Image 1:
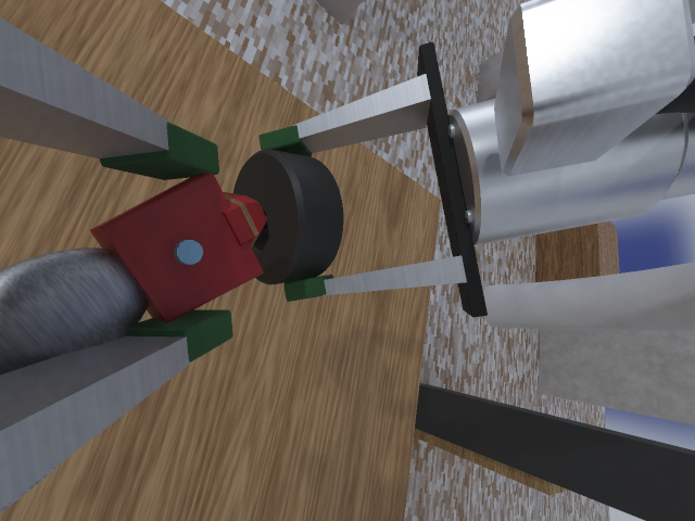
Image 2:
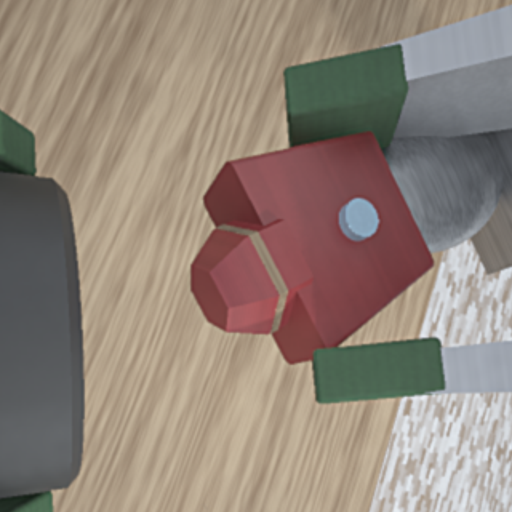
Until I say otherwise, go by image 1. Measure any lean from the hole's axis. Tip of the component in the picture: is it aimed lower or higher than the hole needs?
higher
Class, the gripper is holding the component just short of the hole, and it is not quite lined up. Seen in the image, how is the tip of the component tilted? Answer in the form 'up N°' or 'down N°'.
up 24.6°
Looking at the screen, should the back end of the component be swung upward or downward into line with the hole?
upward
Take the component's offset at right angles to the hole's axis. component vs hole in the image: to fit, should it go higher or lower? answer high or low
low
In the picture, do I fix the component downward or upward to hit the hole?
Fix it downward in the picture.
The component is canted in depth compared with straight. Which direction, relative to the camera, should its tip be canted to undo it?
Toward the camera
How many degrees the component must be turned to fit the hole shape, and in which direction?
10.0° counterclockwise
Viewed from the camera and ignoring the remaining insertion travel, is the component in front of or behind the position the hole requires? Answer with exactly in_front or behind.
in_front
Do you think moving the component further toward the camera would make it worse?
Yes
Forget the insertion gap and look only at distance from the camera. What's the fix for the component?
Move it away from the camera.
